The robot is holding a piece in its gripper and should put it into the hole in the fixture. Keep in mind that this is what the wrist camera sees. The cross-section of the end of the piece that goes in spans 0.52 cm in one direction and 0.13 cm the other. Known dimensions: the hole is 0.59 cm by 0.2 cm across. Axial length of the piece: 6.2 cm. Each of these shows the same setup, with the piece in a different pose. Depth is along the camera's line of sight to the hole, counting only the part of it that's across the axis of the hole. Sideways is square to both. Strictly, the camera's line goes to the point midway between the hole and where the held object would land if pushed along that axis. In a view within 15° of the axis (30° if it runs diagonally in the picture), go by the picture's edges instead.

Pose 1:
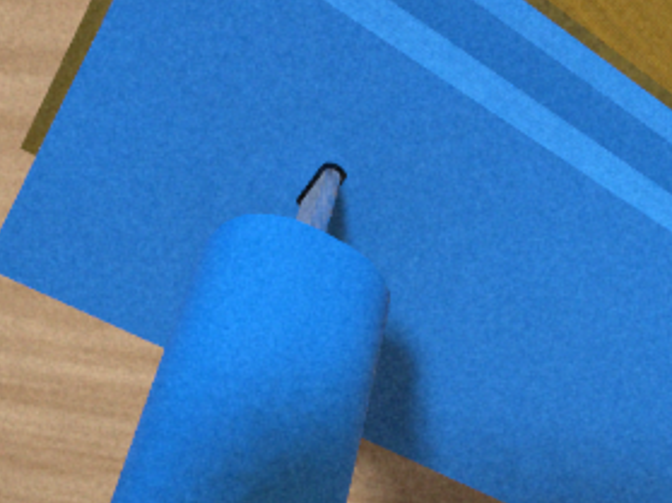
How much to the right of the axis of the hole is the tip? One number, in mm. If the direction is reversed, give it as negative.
0
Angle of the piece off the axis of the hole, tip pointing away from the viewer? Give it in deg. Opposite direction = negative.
0
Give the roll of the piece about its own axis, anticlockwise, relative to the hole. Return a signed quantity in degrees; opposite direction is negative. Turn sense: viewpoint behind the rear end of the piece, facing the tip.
0

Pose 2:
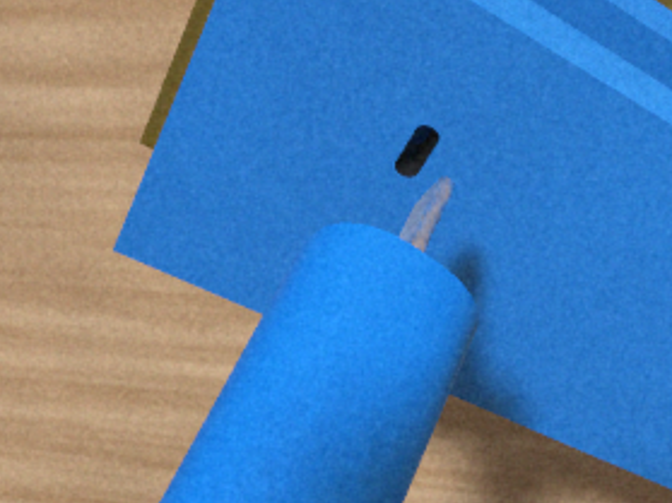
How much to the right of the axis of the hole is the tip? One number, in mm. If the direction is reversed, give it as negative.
2
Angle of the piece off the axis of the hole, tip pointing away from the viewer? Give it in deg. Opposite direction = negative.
-6
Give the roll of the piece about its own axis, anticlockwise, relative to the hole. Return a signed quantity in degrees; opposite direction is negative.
-5

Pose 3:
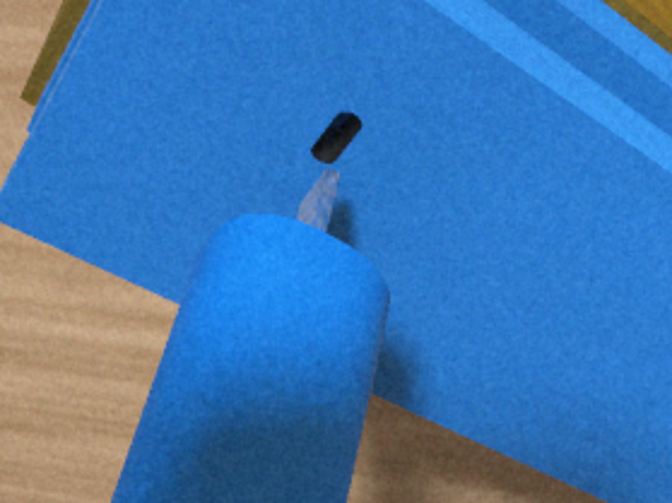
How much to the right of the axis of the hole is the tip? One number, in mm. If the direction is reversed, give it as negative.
0
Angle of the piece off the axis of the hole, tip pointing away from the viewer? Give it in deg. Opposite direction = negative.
1
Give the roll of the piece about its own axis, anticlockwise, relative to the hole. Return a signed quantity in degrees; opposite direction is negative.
1

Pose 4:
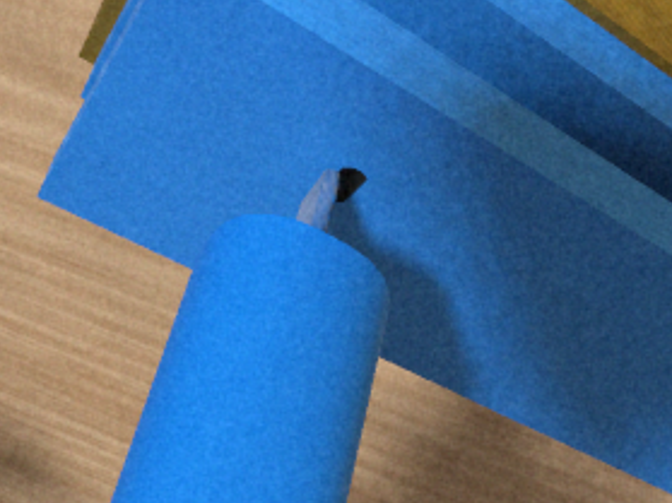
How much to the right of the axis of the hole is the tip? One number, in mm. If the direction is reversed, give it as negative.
-1
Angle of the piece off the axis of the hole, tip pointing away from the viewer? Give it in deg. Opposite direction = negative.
17
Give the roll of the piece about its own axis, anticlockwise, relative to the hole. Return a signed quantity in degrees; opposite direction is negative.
0

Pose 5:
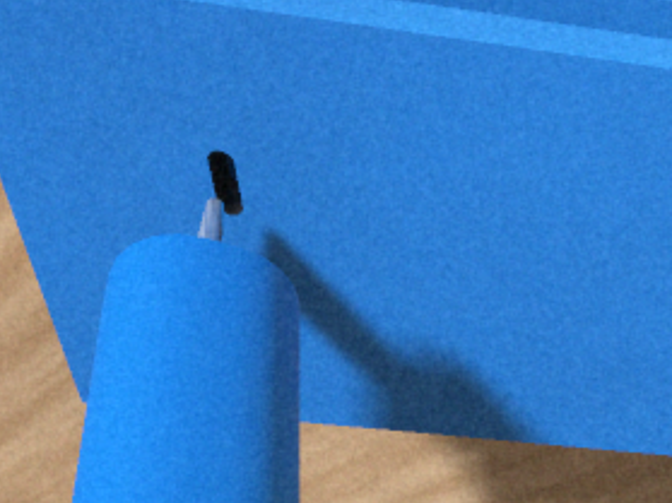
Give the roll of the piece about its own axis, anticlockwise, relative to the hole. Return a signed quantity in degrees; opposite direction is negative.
-20

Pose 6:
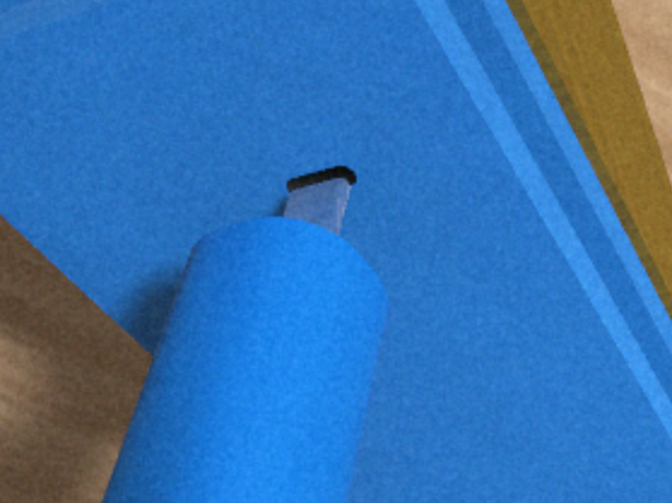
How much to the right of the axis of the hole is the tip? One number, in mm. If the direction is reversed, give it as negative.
0
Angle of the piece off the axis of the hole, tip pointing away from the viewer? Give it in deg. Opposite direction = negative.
0
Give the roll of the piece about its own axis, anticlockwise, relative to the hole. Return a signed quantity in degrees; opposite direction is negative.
0
